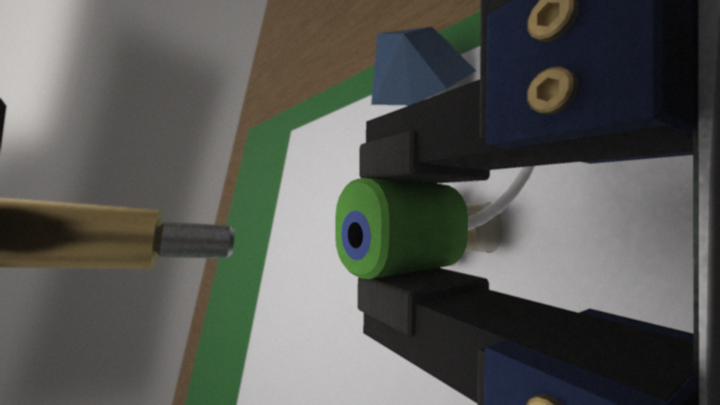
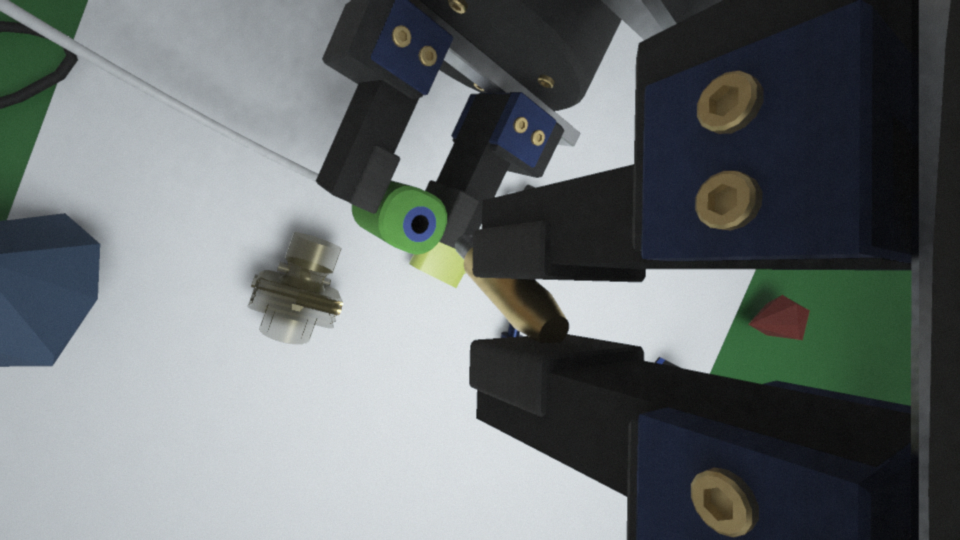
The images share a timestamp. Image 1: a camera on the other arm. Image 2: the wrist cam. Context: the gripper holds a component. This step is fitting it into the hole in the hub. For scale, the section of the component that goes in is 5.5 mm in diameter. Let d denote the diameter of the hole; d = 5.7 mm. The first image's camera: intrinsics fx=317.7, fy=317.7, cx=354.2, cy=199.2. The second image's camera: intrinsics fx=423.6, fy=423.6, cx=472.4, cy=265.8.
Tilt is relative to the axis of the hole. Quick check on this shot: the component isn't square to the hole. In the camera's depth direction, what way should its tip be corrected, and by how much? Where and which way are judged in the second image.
Toward the camera, 5°
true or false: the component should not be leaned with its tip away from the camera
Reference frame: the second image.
true
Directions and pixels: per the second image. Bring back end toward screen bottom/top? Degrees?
Toward screen top, 10°
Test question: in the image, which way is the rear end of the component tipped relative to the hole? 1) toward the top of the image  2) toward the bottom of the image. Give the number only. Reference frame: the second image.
2
